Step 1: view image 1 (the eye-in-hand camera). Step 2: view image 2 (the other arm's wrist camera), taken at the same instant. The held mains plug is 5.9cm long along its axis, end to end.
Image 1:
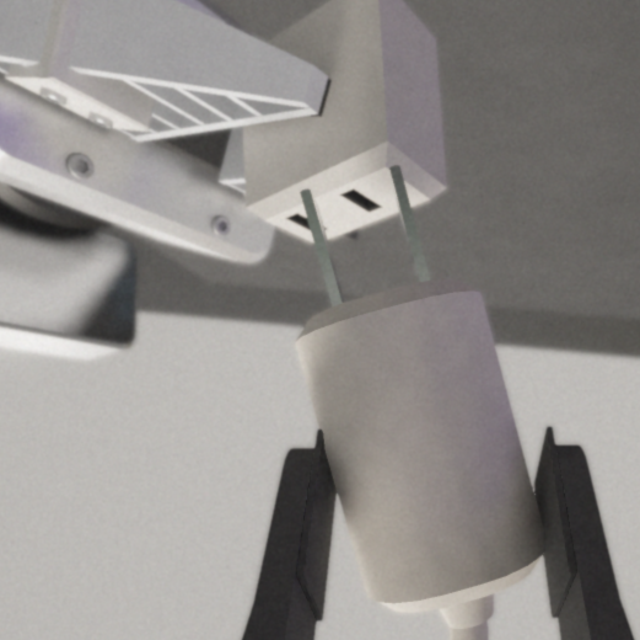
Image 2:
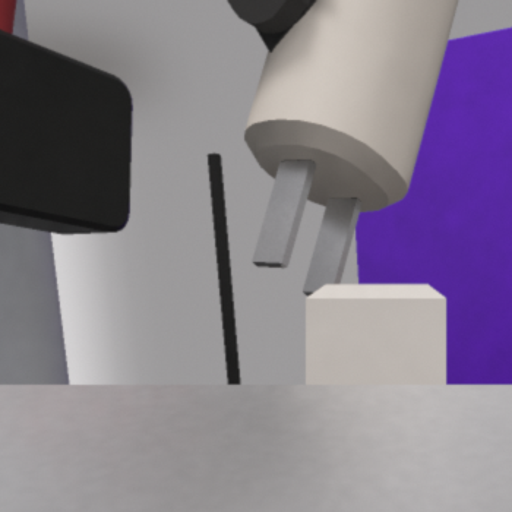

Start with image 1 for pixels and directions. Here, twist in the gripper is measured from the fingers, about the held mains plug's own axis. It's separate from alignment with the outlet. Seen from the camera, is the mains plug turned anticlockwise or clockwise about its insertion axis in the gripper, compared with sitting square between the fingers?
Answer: Clockwise

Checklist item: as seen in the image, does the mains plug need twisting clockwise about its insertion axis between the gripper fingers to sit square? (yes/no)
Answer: No

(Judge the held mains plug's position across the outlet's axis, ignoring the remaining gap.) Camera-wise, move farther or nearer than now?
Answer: Farther

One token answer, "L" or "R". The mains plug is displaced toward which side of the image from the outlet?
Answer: R

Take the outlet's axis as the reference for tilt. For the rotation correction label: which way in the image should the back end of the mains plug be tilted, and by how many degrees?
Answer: Left, 12.5°

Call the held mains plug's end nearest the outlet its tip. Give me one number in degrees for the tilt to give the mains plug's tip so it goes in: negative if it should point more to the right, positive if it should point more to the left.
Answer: -12.5°

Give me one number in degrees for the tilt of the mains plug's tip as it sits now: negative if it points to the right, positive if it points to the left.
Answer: +12.5°

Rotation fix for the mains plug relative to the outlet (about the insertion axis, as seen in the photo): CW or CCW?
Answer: CCW

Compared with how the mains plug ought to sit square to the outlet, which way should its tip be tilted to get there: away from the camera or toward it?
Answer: Away from the camera

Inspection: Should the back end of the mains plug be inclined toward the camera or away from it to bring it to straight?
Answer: The back end should be inclined 8.4° toward the camera.

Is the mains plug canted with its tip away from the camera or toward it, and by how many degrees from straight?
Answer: Tip toward the camera, 8.4°
